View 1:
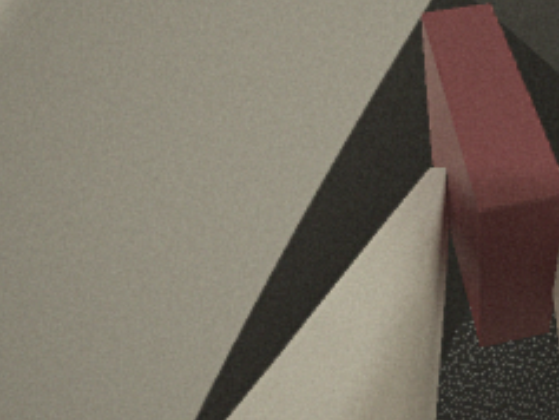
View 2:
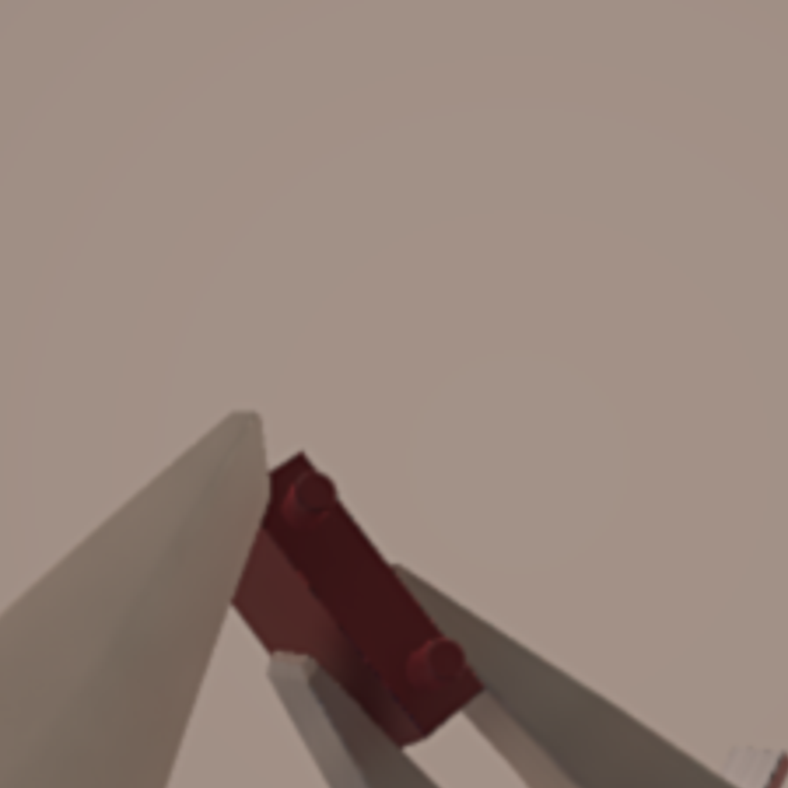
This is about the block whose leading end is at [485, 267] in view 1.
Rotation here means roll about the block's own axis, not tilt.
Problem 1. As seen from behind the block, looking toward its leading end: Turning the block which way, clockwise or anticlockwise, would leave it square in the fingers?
clockwise
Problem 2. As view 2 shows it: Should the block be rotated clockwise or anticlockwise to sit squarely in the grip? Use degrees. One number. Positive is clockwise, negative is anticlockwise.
-13
